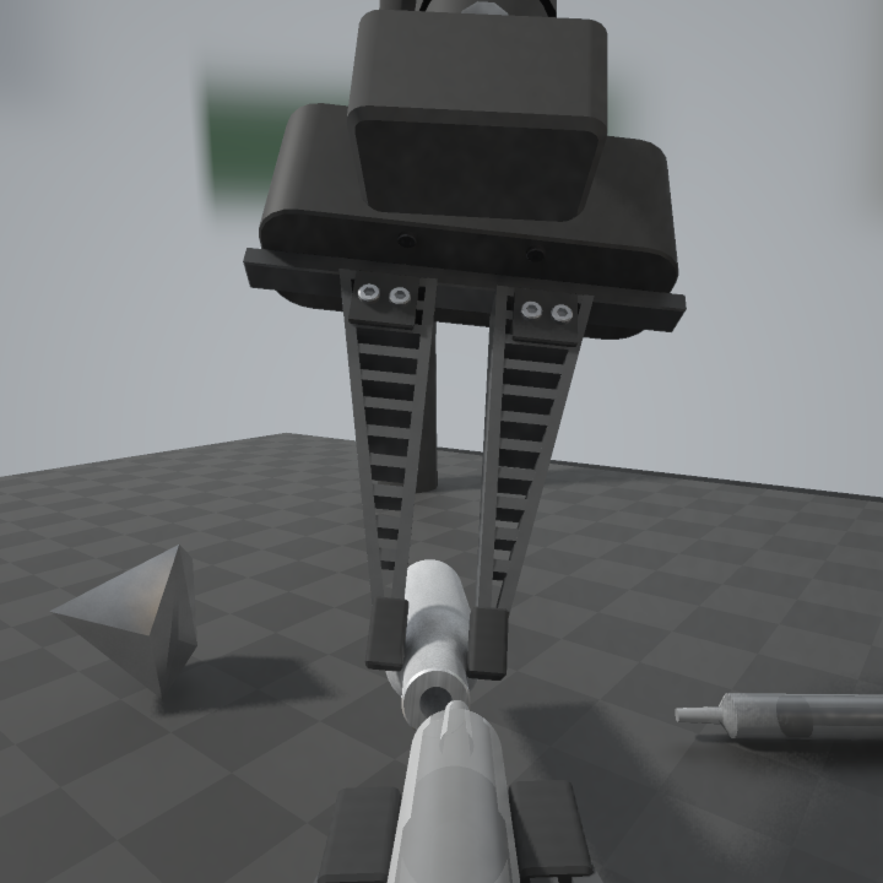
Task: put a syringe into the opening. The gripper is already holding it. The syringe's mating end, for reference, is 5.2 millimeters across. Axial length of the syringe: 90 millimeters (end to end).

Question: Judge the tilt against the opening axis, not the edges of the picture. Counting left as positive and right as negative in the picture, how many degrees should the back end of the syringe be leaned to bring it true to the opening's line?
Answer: -3°
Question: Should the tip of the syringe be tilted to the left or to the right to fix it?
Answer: The tip should be tilted to the left.
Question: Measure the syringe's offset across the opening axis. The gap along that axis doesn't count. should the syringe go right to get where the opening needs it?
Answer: no
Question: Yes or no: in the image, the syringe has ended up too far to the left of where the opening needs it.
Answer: No
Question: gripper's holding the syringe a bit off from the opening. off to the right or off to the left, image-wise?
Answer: to the right
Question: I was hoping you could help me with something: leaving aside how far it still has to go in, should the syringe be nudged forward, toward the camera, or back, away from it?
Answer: back
